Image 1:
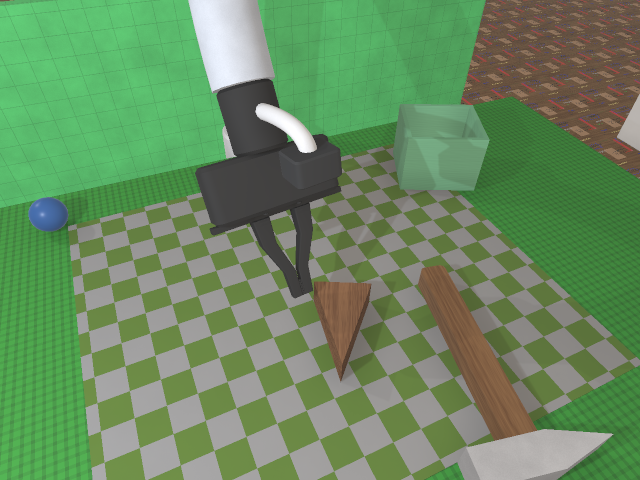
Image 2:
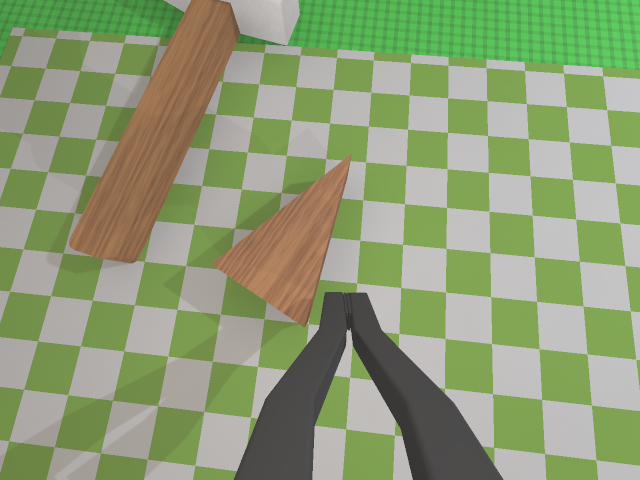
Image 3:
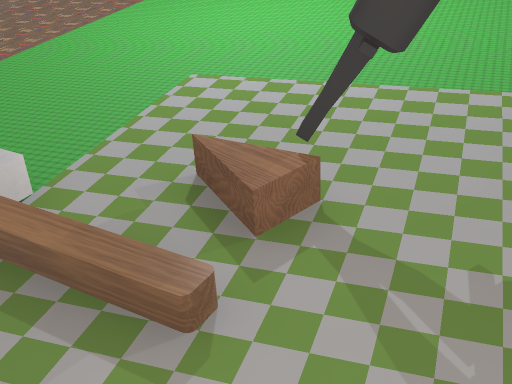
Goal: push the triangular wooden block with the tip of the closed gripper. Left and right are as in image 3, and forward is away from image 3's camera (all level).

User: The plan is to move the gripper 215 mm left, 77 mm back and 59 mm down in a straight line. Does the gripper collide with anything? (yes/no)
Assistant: yes
